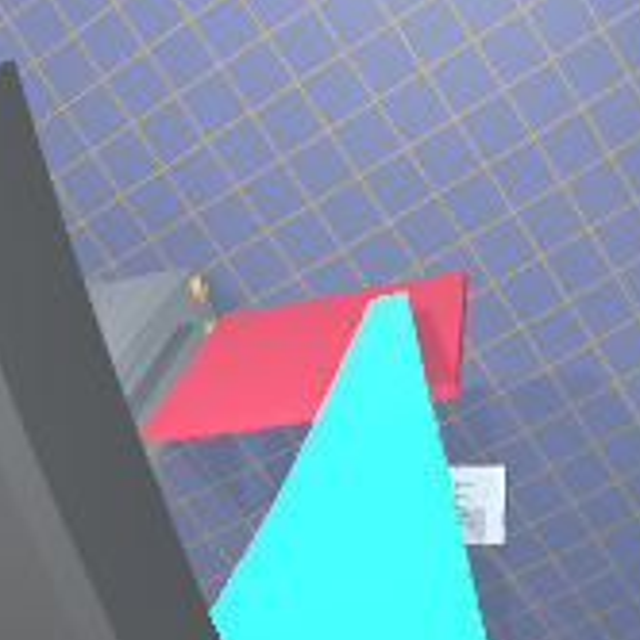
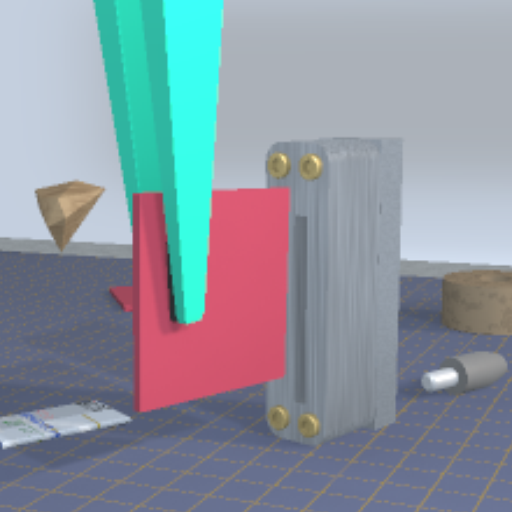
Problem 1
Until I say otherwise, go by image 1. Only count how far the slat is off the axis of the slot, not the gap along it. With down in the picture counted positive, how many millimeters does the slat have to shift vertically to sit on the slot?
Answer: -2.5 mm

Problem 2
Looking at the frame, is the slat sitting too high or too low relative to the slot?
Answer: Too low

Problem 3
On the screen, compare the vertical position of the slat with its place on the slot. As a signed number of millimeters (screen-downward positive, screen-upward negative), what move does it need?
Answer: -2.5 mm

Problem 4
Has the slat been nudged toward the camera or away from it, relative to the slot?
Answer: Toward it

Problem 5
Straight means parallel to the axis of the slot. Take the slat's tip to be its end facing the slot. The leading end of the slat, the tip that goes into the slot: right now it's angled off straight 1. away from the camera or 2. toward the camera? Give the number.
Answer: 1

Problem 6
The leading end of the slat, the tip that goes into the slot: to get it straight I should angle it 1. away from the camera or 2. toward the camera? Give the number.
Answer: 2
